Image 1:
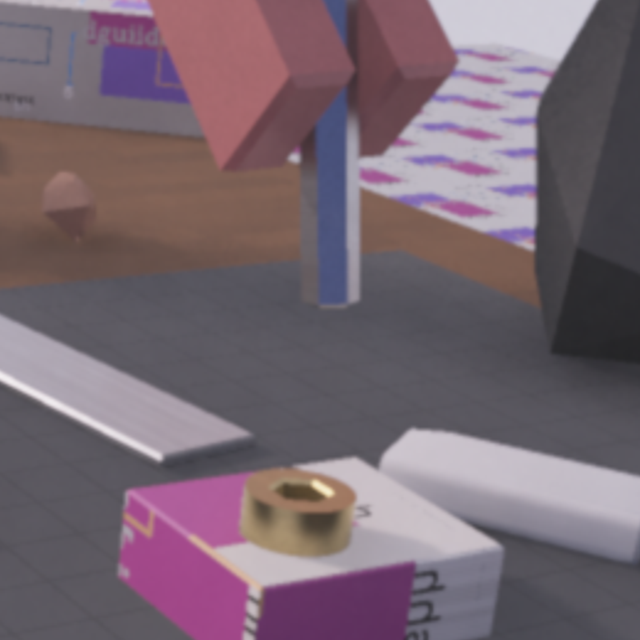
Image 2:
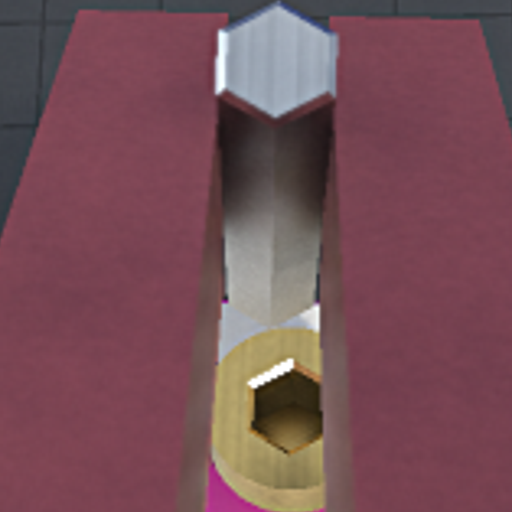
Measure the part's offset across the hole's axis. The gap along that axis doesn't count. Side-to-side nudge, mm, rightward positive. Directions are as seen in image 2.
0.9 mm
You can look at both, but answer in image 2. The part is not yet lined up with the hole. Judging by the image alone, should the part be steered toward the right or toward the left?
Toward the right
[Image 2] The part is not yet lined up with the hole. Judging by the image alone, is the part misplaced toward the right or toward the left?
Toward the left
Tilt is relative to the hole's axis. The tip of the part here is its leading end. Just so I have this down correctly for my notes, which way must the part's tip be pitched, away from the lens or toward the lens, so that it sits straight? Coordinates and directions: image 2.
Toward
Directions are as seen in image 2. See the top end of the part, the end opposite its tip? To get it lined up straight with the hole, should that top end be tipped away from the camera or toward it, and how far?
Away from the camera, 10 degrees.
